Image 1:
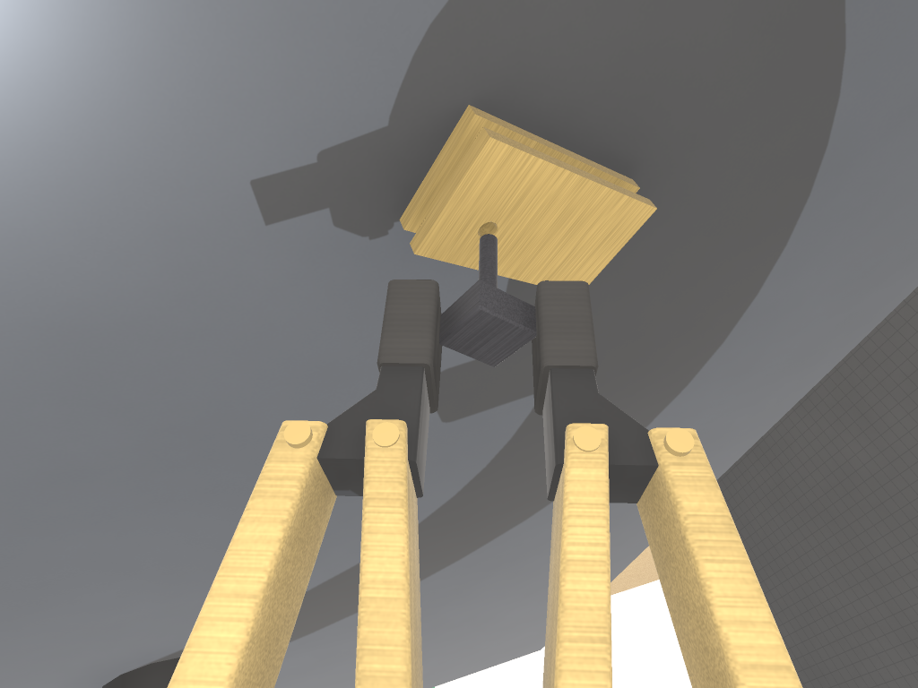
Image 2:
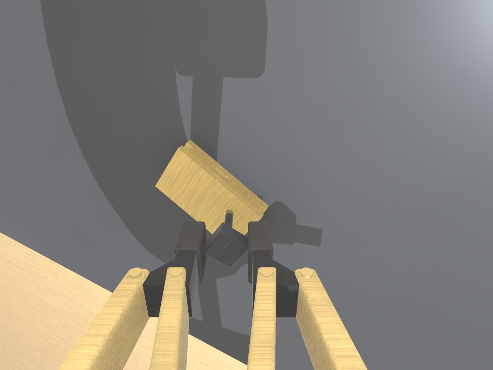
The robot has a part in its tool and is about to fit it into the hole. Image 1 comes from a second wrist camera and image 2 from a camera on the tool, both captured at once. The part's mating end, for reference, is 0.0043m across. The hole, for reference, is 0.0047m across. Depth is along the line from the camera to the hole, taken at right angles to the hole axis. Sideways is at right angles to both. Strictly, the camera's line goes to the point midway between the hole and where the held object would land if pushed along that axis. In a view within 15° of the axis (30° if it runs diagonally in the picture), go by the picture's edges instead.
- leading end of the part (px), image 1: (488, 240)
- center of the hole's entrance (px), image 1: (487, 230)
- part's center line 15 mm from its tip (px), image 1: (487, 288)
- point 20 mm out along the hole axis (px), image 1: (520, 288)
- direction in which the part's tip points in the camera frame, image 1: [0.04, -0.81, 0.59]
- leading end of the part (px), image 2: (229, 216)
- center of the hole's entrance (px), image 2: (229, 213)
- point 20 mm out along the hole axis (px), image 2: (213, 234)
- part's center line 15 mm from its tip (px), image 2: (227, 232)
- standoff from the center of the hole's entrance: 3.1 mm
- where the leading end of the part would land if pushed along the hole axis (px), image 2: (231, 213)
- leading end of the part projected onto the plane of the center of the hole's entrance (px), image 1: (484, 232)

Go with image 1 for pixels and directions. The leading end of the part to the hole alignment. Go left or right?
right
